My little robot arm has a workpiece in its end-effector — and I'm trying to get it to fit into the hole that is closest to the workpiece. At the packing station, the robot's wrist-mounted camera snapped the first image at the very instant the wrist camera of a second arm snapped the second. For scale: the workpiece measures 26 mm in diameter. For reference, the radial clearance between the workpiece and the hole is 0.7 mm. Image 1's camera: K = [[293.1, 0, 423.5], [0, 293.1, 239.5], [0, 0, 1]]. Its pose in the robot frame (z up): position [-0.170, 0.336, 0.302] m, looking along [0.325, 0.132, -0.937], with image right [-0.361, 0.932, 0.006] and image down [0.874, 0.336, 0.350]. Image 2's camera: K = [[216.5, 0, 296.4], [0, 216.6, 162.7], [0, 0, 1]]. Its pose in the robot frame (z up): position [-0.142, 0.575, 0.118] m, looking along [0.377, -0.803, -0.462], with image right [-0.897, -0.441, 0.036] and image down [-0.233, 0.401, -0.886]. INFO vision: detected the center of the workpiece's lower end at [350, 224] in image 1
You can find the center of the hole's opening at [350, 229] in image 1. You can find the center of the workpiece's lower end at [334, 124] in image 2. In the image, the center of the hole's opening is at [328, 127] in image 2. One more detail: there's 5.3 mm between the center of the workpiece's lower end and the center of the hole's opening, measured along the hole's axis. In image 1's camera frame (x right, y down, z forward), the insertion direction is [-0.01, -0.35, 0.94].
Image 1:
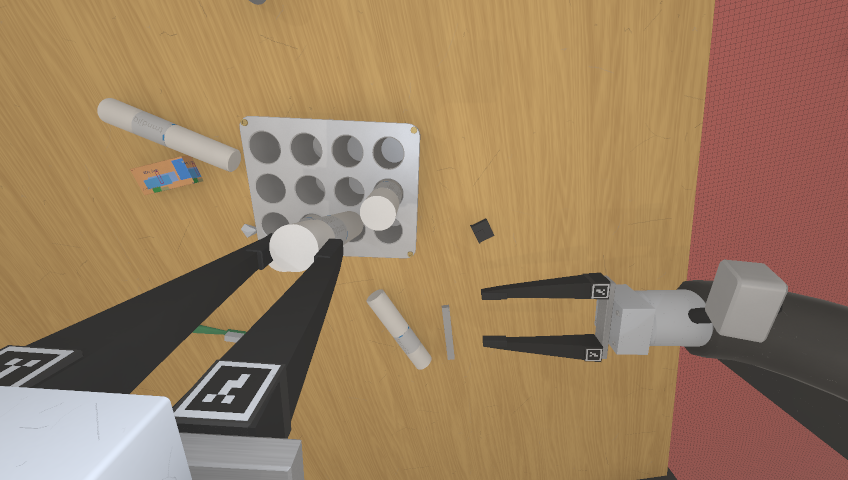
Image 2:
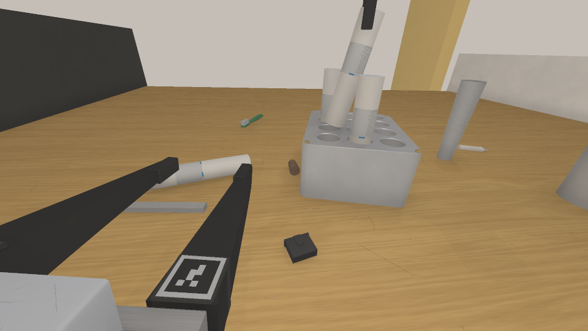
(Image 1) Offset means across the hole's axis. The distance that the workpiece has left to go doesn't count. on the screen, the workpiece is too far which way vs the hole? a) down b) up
b
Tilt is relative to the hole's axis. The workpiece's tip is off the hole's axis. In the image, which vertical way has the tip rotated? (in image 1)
Down
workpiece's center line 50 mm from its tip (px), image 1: [335, 230]
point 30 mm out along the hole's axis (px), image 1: [343, 239]
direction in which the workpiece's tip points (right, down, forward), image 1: [-0.01, -0.15, 0.99]
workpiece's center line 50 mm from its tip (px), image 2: [347, 85]
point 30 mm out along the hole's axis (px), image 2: [331, 105]
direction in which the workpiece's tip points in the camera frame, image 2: [-0.24, 0.85, 0.47]
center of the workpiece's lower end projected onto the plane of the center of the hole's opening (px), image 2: [333, 128]
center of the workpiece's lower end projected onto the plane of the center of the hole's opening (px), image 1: [351, 222]
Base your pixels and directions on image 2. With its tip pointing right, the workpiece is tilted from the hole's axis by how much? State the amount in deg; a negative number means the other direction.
-12
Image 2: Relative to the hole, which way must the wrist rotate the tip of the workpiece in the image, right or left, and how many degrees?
Right, 12 degrees
